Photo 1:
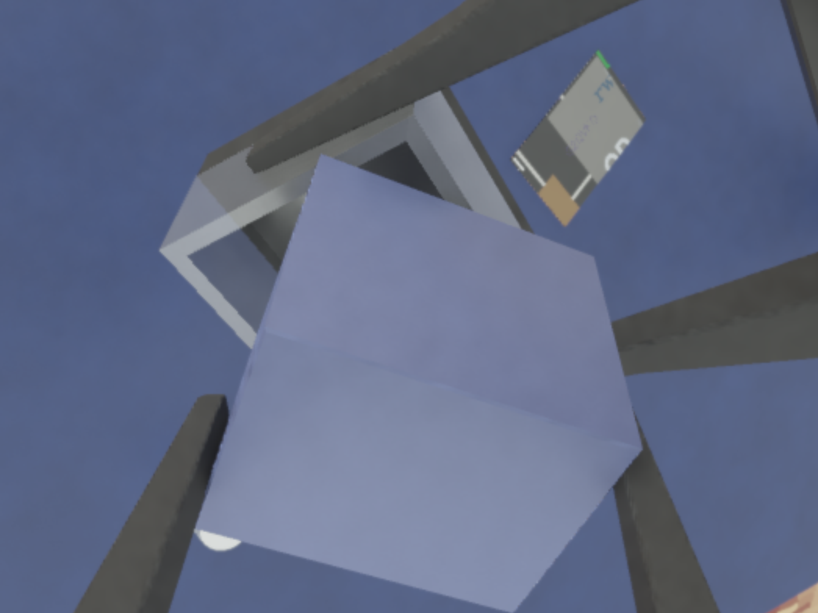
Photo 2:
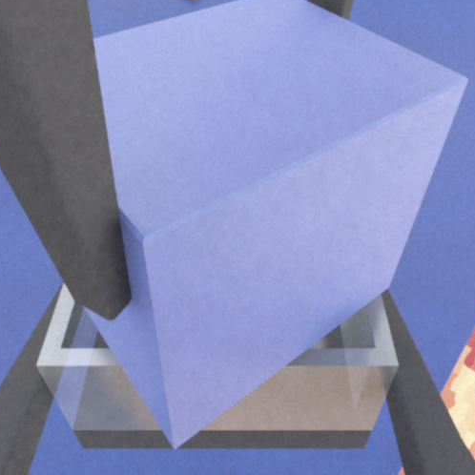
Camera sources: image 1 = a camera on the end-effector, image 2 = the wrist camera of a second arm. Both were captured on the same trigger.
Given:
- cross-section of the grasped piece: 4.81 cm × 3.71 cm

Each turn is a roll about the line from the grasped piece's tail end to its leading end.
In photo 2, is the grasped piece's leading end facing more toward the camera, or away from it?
away

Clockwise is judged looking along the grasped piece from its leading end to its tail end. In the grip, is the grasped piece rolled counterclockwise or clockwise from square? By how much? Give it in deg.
counterclockwise, 21.9°
